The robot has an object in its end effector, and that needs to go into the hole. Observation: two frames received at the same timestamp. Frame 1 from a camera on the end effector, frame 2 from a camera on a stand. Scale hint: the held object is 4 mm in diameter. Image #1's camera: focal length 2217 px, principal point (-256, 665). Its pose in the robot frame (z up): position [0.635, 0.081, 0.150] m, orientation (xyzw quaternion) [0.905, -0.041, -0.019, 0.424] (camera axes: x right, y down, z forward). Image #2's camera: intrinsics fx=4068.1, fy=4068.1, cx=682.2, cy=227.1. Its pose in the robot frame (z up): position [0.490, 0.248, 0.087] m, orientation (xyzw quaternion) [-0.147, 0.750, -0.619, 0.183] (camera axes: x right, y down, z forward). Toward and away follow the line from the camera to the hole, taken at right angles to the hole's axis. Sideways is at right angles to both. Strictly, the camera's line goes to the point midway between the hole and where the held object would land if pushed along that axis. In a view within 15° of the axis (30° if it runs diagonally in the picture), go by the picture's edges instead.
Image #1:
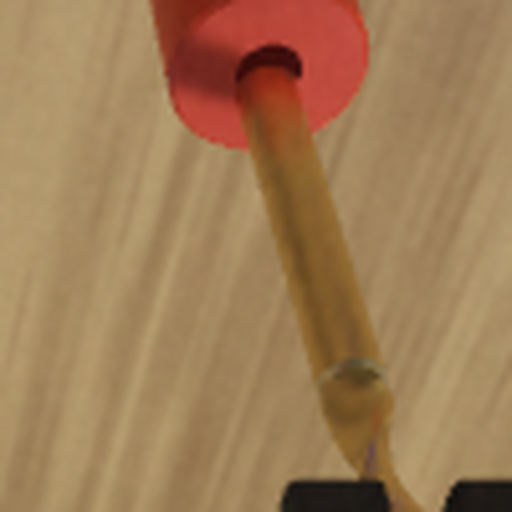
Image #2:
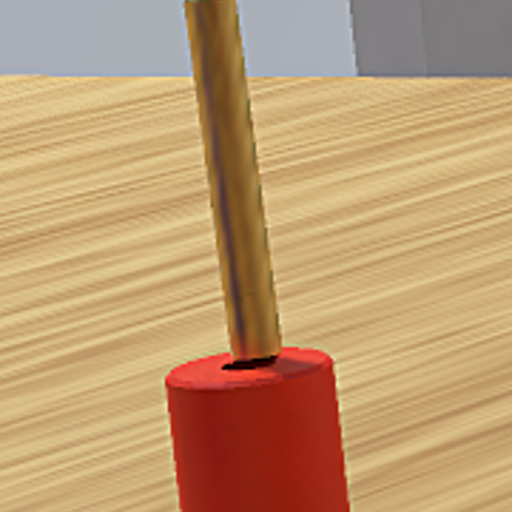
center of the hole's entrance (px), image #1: (268, 72)
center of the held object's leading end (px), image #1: (264, 87)
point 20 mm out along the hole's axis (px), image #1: (320, 275)
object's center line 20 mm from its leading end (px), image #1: (324, 291)
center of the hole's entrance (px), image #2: (248, 364)
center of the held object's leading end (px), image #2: (257, 359)
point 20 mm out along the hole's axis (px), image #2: (219, 106)
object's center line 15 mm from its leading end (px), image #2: (232, 166)
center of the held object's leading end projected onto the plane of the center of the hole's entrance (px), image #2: (258, 361)
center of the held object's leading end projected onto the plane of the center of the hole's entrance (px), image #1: (264, 85)

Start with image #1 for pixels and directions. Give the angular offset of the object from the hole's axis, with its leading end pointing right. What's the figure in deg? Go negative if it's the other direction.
-1.4

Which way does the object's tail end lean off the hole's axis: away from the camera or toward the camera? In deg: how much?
0.7 degrees away

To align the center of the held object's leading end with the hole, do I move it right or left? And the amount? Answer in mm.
0.5 mm right

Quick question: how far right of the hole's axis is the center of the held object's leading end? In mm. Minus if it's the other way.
-0.5
